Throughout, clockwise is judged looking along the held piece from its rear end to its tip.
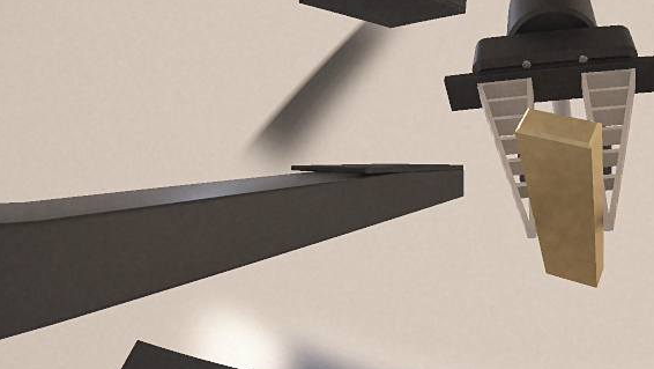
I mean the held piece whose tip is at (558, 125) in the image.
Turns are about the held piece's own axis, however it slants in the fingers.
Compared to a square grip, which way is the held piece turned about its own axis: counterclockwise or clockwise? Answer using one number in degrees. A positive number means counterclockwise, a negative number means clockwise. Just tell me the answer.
24
